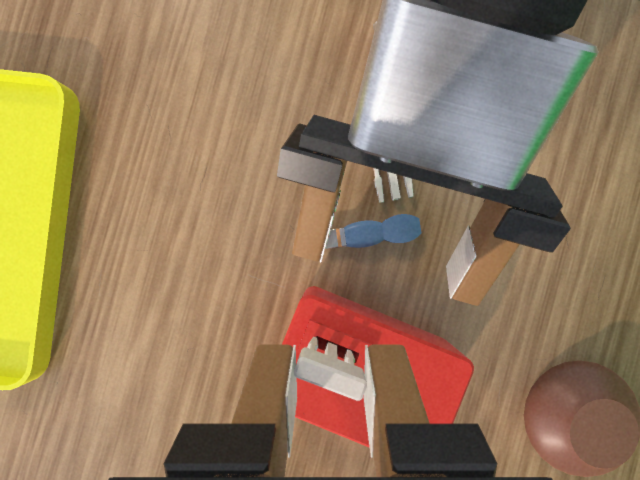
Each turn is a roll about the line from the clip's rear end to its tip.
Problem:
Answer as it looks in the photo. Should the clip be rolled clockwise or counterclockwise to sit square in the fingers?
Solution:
Counterclockwise
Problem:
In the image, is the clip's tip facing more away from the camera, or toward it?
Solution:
Away
